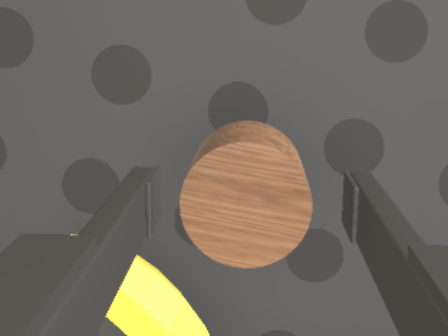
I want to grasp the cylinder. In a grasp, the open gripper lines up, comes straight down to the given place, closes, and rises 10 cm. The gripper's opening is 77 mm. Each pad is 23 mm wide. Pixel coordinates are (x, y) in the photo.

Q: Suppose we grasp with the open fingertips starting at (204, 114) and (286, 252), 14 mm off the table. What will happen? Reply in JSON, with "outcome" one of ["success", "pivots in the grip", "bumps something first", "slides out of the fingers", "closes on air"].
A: {"outcome": "success"}
